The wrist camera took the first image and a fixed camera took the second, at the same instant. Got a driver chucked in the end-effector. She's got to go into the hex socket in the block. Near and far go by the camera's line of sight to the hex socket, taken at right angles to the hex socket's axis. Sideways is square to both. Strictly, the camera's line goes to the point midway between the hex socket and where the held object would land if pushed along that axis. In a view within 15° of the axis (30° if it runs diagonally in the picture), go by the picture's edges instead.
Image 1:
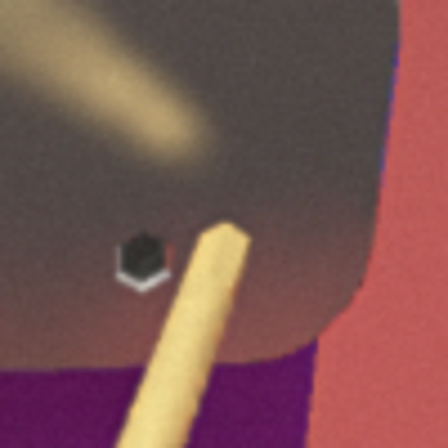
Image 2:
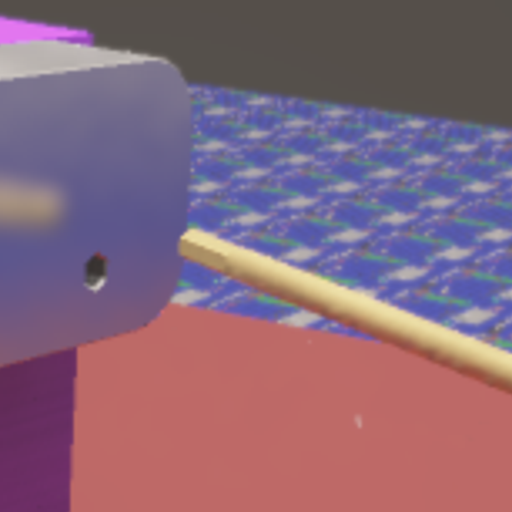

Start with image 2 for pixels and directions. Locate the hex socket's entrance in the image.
(96, 271)
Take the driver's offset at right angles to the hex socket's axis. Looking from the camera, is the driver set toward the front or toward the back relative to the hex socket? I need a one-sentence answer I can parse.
It is set toward the back.
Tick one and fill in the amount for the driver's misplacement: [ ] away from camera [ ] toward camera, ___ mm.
Away from camera, 3 mm
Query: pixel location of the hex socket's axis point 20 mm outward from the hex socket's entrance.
(220, 301)
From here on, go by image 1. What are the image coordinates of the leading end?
(224, 248)
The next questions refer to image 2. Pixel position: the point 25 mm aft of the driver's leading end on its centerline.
(313, 294)
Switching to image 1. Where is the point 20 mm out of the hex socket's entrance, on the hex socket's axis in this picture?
(170, 358)
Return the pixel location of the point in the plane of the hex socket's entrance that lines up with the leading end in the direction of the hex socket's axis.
(207, 198)
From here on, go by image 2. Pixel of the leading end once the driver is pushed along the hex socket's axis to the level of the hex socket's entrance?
(122, 229)
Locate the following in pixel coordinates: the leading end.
(189, 244)
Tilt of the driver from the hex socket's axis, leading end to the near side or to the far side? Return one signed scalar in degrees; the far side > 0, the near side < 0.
15
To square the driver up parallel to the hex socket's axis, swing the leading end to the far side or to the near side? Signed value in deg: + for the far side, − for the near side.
-15
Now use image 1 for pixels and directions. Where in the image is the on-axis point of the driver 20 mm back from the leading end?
(182, 360)
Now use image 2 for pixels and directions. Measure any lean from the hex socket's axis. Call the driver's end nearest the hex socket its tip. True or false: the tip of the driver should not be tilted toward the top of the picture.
True
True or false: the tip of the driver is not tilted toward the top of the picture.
False
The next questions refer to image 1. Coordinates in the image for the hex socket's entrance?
(143, 259)
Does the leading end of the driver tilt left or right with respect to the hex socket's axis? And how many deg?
16° right
